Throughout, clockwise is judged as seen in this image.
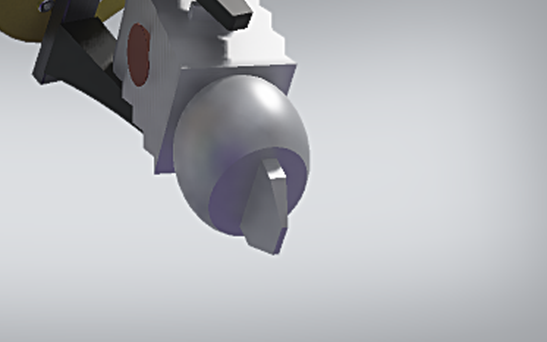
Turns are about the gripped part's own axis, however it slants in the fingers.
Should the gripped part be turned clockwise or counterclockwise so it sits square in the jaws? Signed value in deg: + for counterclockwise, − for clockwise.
-6

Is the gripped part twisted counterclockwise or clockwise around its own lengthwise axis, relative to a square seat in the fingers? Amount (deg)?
6 degrees counterclockwise
